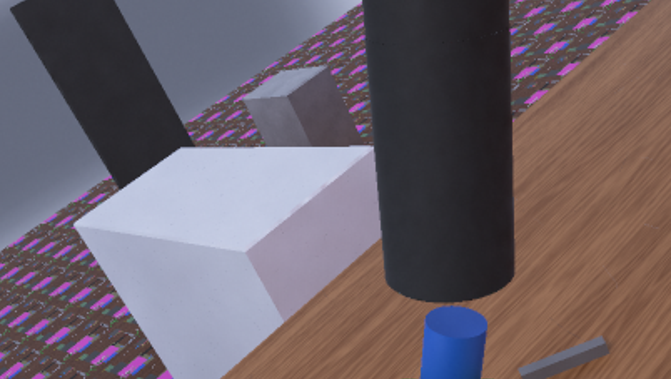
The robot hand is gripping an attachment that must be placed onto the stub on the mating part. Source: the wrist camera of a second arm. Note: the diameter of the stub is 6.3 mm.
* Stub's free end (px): (456, 321)
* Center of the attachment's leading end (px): (449, 275)
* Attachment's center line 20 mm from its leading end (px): (438, 68)
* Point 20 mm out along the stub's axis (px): (476, 133)
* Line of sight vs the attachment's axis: 65.1°
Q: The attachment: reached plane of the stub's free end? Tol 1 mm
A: No
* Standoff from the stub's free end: 6.2 mm
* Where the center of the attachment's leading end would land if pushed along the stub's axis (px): (444, 329)
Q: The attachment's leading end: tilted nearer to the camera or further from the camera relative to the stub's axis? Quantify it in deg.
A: Nearer, 2.8°
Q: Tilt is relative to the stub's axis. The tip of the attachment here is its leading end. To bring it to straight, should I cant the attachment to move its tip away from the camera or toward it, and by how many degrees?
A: Tip away from the camera, 2.8°
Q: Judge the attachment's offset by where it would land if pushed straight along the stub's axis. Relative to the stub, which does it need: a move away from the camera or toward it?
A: away
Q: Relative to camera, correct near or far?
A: Far
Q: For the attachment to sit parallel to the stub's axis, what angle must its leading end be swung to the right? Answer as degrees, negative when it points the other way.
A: -7.8
